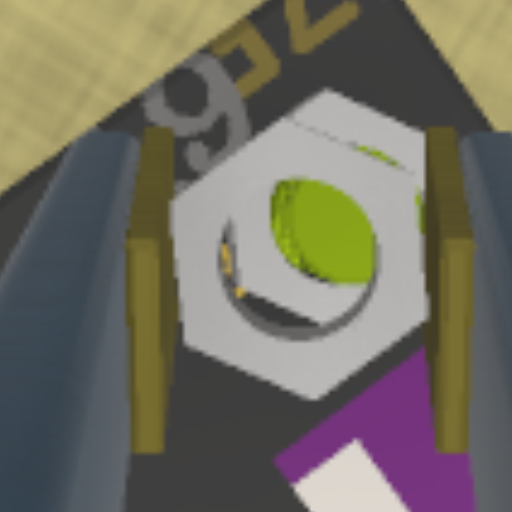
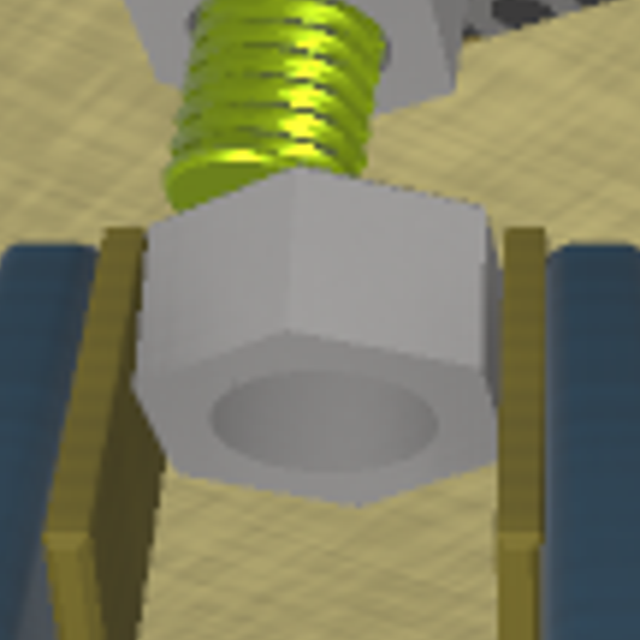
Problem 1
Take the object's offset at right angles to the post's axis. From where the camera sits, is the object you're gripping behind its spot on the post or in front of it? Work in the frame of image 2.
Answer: In front

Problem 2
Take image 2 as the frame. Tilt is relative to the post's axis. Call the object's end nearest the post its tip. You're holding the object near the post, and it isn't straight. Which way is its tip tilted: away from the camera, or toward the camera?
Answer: away

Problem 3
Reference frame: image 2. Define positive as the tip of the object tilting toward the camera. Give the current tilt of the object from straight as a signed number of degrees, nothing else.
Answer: -3

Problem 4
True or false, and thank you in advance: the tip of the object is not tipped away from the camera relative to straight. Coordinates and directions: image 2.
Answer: False

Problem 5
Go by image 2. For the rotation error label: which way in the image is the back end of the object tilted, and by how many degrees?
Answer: Right, 5°

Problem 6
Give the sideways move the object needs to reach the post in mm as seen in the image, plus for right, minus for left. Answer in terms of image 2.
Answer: -4.0 mm

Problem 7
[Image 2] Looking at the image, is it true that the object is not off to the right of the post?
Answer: No

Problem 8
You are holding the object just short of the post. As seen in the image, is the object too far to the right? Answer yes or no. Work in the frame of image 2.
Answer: Yes
